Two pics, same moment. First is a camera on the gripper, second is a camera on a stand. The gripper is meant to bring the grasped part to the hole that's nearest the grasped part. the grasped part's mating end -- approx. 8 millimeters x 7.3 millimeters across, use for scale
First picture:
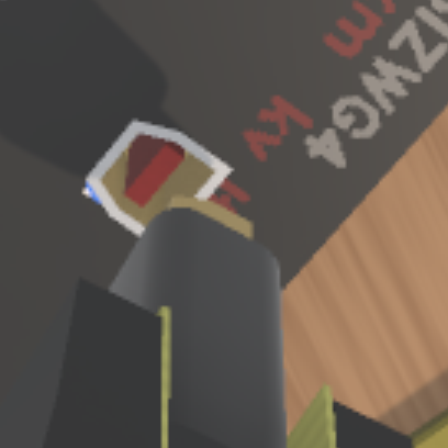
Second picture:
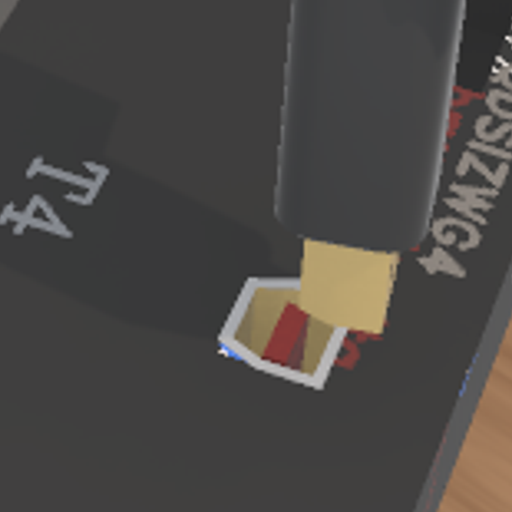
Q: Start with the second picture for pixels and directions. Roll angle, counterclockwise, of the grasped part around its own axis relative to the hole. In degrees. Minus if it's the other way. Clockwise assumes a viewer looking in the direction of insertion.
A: 8
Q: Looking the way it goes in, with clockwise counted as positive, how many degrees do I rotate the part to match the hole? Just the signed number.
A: +8
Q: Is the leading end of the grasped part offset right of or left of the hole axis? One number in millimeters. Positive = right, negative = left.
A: 4.6
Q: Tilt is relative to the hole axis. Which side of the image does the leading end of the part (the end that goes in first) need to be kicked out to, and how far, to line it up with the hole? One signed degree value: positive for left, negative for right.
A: 2°
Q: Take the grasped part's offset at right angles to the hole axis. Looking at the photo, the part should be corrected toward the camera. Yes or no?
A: No
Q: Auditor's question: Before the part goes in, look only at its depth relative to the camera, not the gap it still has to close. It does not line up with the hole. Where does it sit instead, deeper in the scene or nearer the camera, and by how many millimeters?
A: Nearer the camera, 0.8 mm
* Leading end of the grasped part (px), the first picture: (194, 239)
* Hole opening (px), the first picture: (153, 180)
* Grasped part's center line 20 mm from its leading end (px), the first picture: (190, 325)
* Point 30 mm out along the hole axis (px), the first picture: (138, 338)
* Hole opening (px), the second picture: (287, 326)
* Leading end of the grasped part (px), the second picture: (346, 295)
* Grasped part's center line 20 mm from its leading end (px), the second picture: (366, 123)
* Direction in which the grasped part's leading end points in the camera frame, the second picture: [-0.19, 0.70, 0.69]
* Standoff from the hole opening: 6.6 mm
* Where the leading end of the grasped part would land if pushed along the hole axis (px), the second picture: (339, 341)
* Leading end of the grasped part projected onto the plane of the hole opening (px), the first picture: (196, 207)
